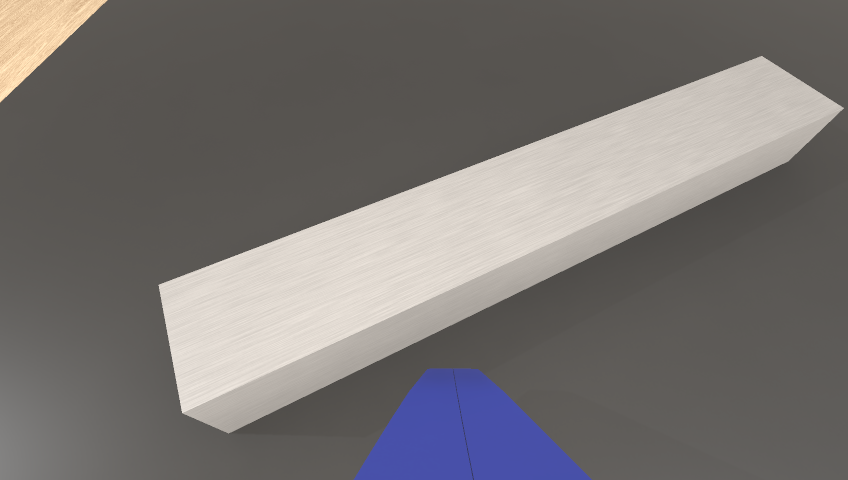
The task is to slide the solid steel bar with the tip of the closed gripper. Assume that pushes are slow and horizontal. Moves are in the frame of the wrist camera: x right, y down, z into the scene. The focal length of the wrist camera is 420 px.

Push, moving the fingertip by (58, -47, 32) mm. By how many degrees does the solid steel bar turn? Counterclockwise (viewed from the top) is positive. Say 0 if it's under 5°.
0

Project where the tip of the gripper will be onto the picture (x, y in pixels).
(601, 221)

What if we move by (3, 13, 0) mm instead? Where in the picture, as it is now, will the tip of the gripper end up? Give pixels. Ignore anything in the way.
(462, 418)
